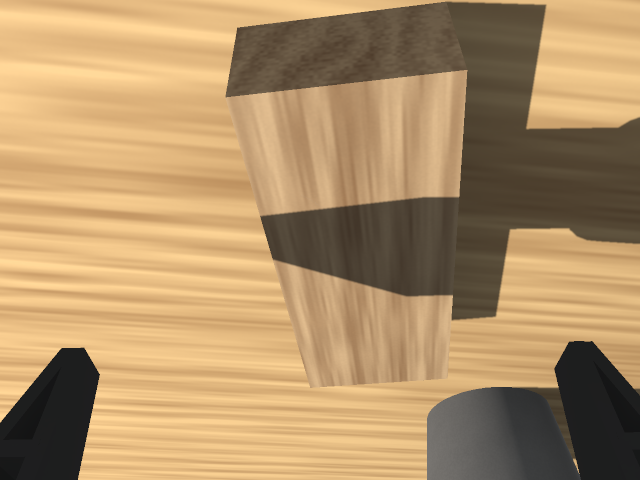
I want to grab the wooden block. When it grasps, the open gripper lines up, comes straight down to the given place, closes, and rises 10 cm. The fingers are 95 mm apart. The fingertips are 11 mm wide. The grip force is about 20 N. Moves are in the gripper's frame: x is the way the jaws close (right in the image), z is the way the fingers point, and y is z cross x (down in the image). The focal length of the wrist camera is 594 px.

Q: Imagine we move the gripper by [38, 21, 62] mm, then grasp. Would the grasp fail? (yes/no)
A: yes

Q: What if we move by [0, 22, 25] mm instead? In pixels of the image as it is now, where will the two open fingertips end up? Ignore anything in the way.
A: [142, 319] and [509, 314]

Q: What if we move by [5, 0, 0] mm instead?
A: [118, 361] and [587, 355]

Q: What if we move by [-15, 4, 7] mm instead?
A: [38, 345] and [478, 340]
